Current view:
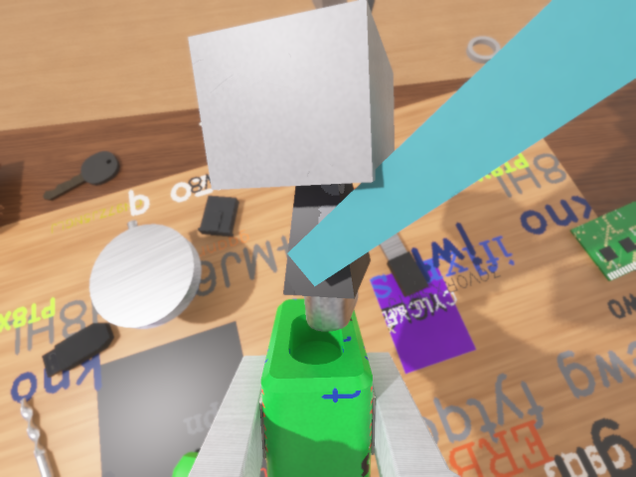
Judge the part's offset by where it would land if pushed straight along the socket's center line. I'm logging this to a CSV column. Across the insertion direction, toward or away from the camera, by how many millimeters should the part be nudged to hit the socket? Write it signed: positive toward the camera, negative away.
1
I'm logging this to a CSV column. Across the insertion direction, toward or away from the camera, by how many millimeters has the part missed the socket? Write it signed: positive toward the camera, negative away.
-1
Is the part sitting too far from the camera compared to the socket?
Yes
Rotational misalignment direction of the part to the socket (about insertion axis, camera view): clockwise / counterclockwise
clockwise
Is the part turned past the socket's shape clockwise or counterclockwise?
clockwise
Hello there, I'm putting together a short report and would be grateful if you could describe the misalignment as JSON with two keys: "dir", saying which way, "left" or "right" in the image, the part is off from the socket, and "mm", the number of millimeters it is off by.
{"dir": "right", "mm": 5}
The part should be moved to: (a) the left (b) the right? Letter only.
a
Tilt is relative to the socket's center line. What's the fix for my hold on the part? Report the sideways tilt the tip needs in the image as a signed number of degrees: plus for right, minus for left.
-3°
